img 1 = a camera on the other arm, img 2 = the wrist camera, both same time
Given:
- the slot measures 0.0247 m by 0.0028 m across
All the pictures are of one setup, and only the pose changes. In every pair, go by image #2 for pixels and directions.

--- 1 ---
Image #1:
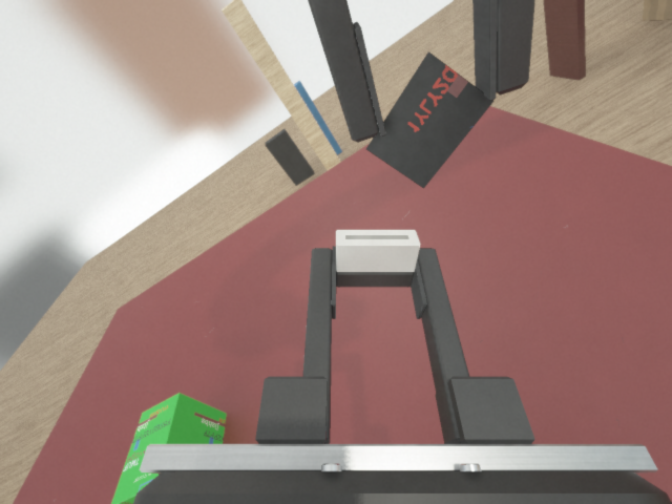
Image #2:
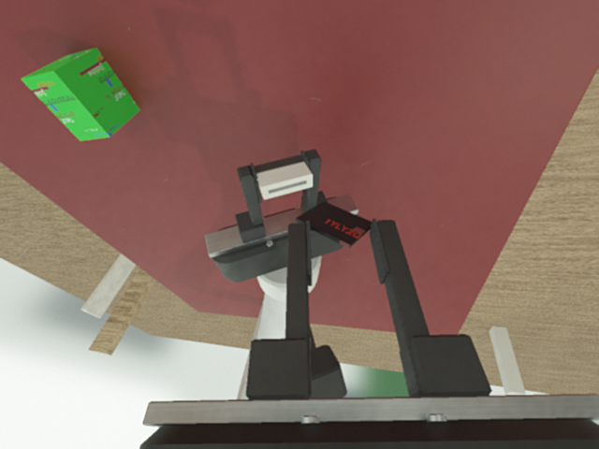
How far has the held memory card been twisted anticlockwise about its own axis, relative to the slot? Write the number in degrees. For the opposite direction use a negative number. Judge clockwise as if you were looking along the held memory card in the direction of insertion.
-12.4
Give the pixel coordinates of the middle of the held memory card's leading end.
(310, 210)

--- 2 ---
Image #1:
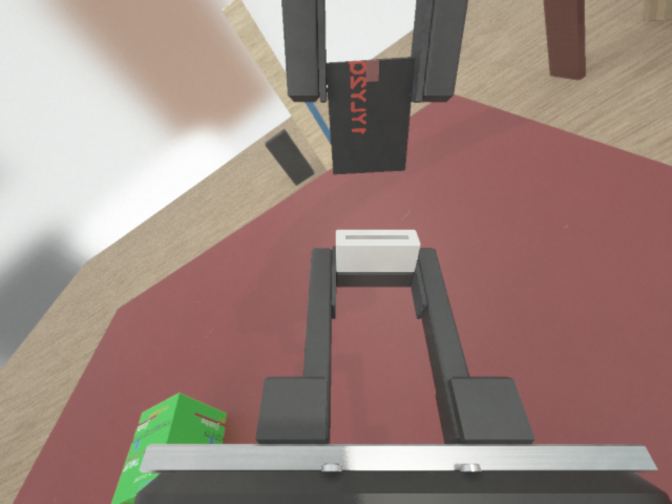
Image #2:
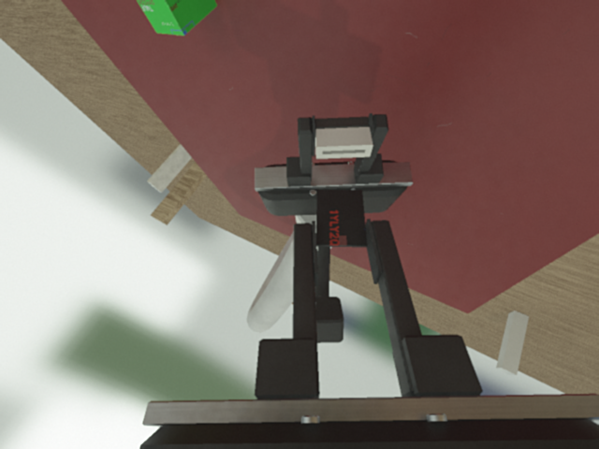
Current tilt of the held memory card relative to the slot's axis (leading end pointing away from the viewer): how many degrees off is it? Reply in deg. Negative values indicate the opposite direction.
1.8
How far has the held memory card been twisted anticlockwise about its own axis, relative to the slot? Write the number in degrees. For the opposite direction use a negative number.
0.4
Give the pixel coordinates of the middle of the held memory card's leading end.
(339, 190)

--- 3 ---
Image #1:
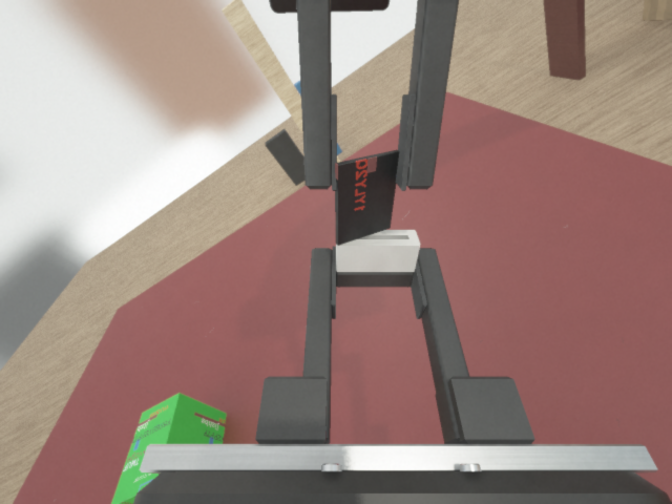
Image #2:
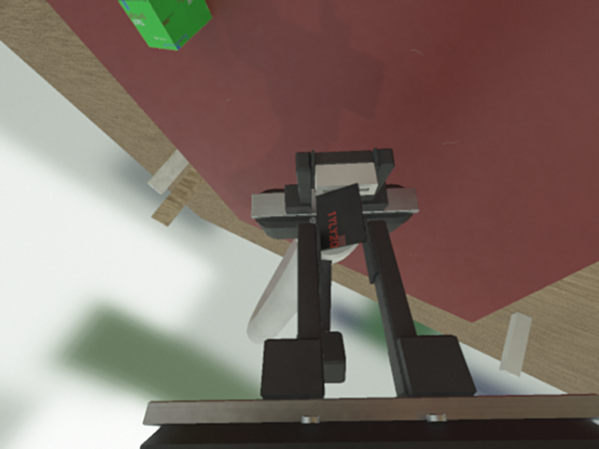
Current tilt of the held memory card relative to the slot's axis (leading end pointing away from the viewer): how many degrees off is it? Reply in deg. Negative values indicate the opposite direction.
0.0
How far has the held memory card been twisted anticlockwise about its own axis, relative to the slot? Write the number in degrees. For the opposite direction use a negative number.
28.0
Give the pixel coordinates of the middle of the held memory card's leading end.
(336, 190)

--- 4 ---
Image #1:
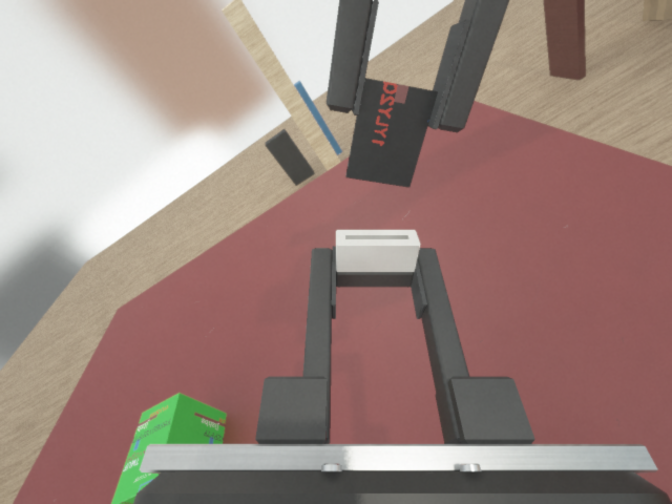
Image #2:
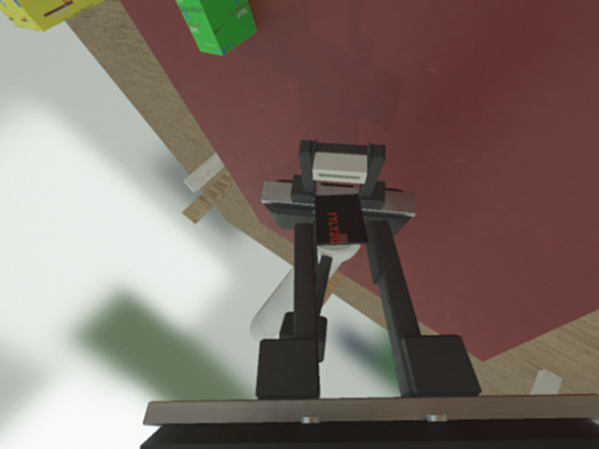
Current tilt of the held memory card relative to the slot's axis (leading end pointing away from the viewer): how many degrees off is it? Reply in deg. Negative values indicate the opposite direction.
8.9
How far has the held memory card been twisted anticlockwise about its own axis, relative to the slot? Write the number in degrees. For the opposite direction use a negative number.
0.0
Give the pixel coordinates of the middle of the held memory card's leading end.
(336, 195)

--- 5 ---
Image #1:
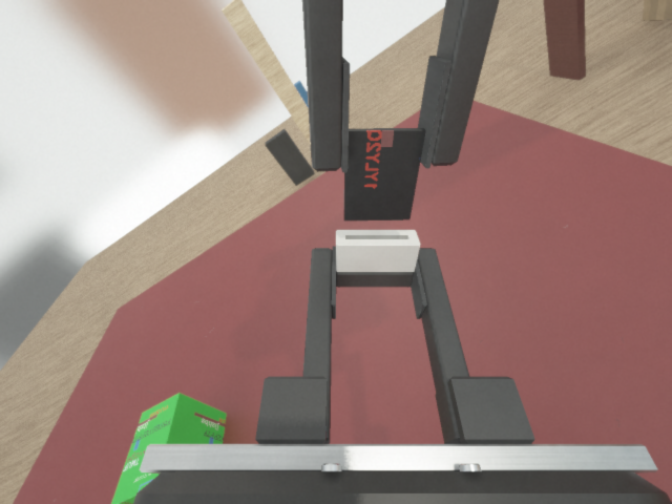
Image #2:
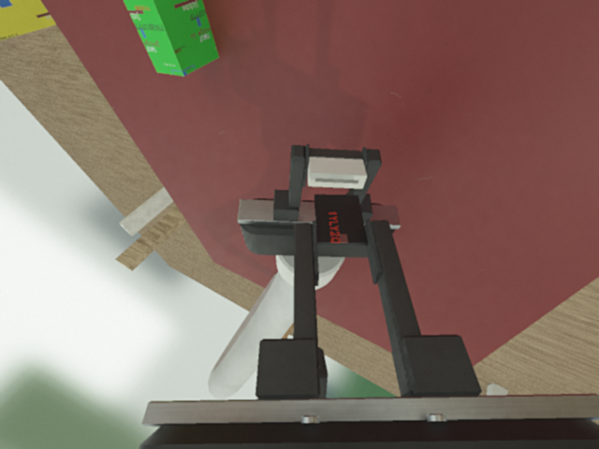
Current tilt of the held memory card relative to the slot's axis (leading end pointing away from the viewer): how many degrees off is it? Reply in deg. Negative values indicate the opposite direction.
0.6
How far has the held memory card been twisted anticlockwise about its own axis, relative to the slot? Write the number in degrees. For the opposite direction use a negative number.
1.6
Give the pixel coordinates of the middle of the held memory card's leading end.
(336, 195)

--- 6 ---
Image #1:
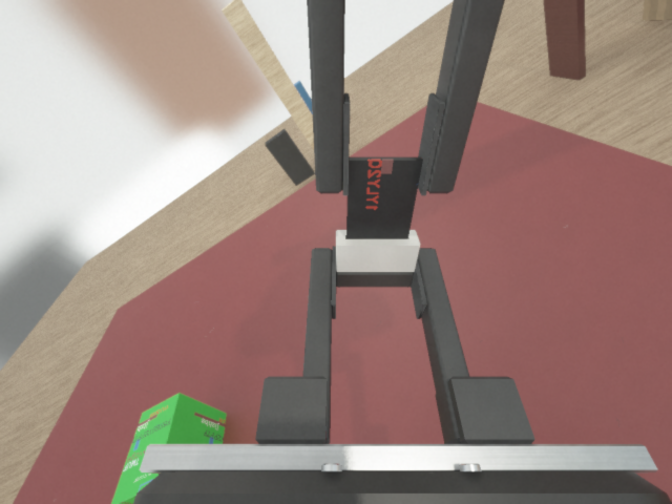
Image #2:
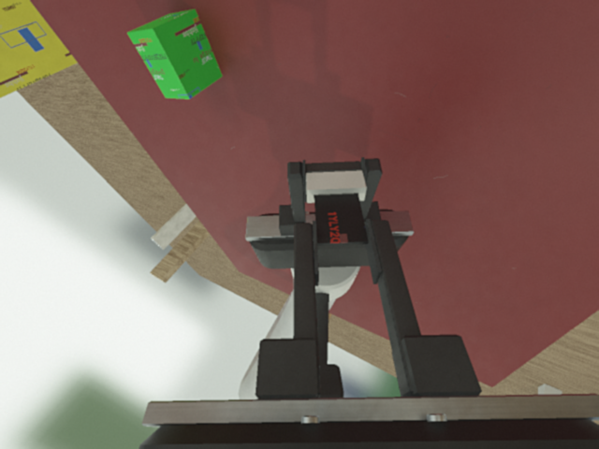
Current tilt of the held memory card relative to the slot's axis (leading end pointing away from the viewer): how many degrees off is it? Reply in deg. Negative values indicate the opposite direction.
0.0
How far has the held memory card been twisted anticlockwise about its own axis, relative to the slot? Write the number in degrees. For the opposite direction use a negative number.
0.0
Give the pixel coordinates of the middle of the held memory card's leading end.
(336, 195)
